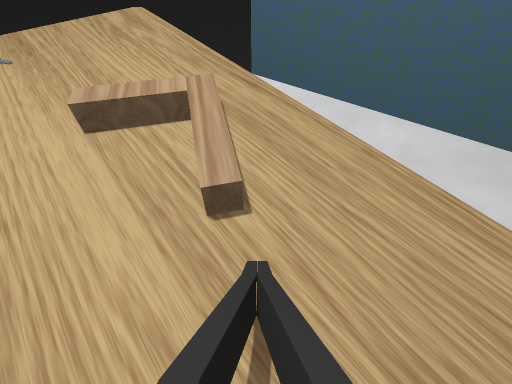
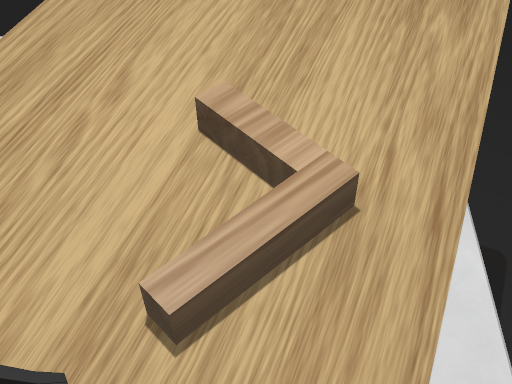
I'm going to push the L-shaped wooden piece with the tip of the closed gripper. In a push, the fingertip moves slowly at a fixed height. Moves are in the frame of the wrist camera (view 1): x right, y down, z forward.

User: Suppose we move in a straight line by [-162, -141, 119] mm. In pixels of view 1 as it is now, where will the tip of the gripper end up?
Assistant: [90, 95]

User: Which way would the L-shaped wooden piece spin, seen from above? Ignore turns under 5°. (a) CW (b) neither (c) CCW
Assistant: a

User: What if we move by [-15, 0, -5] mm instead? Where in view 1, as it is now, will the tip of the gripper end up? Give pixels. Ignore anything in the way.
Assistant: [227, 283]
